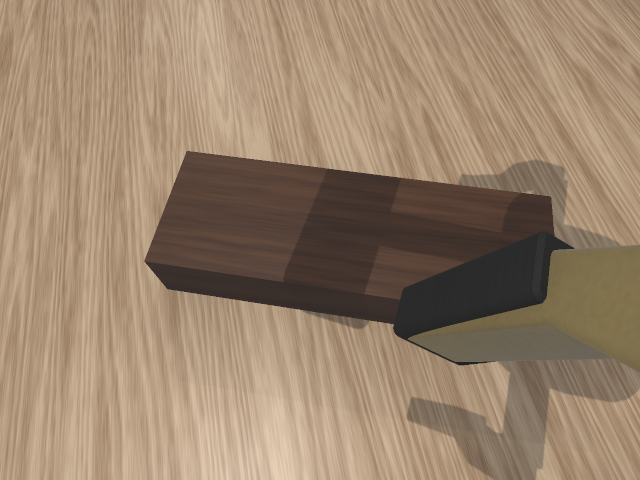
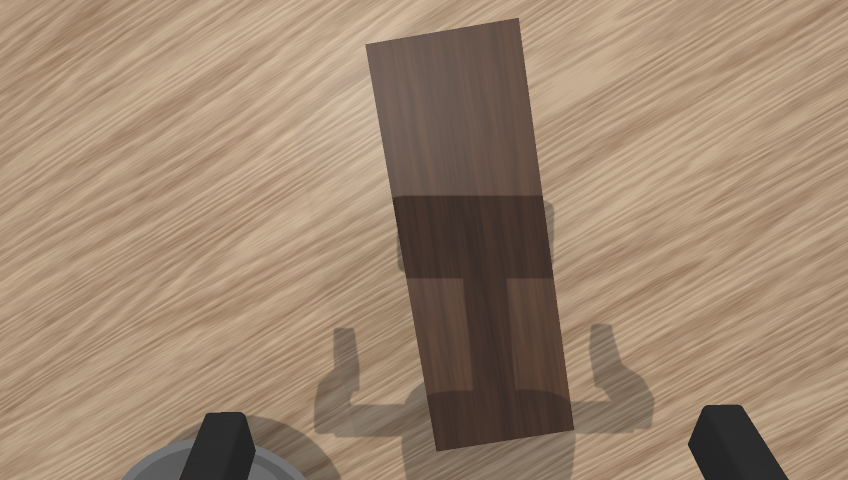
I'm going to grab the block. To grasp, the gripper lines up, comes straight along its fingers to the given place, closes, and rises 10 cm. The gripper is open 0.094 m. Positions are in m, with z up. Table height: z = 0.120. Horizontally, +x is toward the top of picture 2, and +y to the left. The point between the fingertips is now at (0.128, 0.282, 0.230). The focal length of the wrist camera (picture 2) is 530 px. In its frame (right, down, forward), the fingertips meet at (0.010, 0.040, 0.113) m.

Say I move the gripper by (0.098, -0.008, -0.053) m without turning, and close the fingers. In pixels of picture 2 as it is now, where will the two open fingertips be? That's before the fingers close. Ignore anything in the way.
(324, 16) and (653, 11)

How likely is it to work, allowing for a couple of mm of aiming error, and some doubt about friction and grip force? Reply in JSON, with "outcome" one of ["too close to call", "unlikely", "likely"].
{"outcome": "unlikely"}
